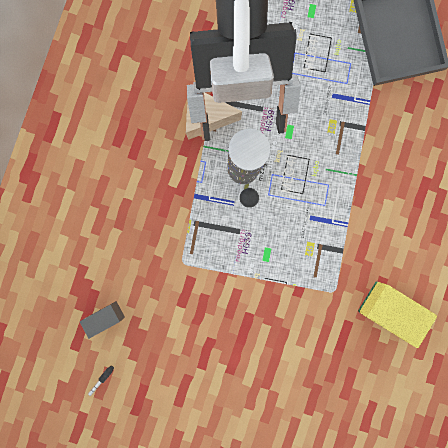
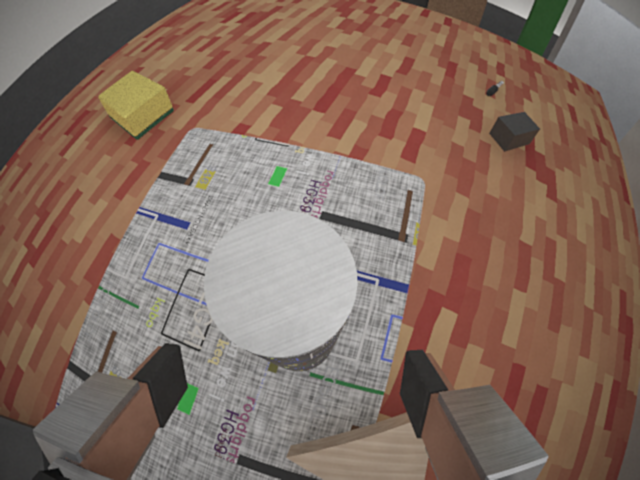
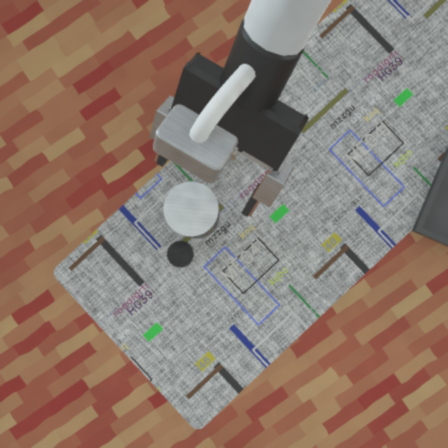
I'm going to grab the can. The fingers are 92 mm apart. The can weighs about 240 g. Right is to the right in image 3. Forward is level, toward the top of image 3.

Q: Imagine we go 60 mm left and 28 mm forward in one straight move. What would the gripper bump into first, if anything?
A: The can
